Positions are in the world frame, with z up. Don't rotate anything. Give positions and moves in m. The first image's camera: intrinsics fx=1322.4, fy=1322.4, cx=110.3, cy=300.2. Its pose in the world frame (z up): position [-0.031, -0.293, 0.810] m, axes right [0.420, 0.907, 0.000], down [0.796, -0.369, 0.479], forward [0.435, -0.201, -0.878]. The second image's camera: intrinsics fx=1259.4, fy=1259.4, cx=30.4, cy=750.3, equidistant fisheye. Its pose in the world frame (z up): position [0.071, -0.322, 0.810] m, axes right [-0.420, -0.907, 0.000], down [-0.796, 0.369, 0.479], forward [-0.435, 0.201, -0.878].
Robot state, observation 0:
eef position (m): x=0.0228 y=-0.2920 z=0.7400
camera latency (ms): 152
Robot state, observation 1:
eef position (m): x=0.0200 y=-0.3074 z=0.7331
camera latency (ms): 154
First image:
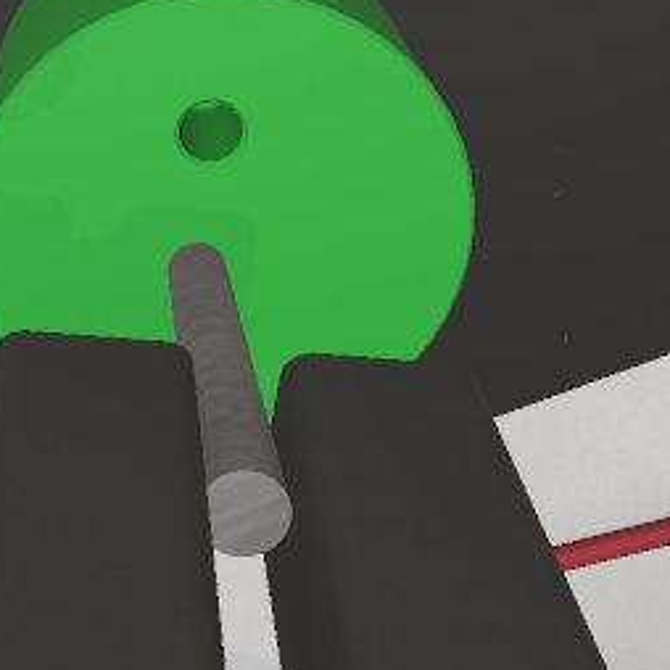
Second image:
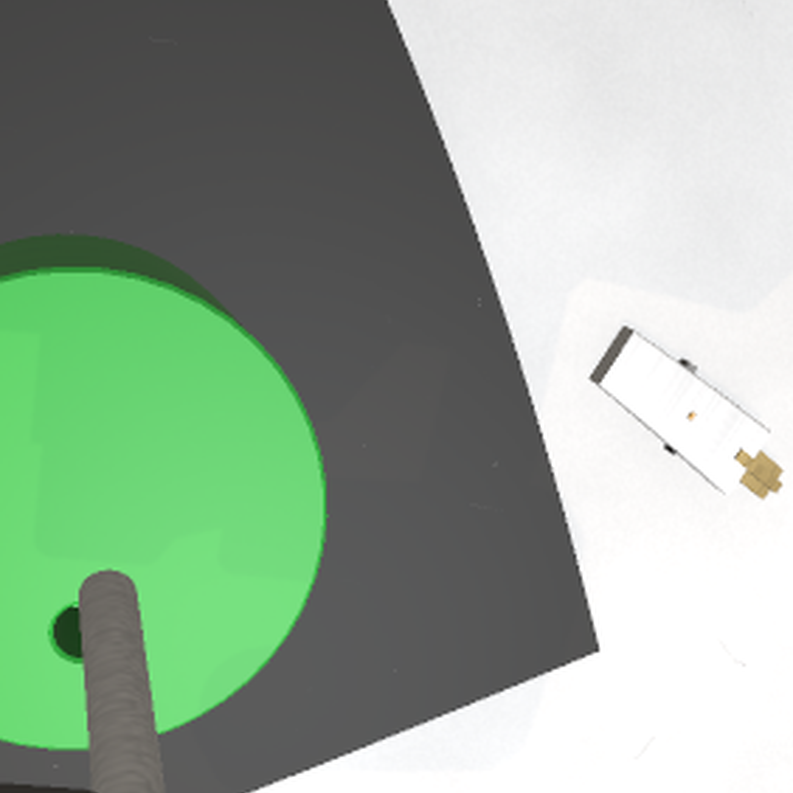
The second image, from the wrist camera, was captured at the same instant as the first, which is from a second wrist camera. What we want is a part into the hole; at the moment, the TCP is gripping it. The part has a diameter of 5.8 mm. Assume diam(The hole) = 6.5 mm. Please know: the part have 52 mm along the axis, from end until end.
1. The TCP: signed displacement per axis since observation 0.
x=-0.0028 y=-0.0154 z=-0.0069
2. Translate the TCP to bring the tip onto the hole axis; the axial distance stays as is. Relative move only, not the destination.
x=-0.0077 y=0.0056 z=0.0000
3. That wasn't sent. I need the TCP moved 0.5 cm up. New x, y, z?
x=0.0200 y=-0.3074 z=0.7381
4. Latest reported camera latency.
154 ms
